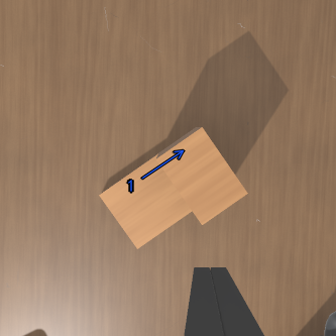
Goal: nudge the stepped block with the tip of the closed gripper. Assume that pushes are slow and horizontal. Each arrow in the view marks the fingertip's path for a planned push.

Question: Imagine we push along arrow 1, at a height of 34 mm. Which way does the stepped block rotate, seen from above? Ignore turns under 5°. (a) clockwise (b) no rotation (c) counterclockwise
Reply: a
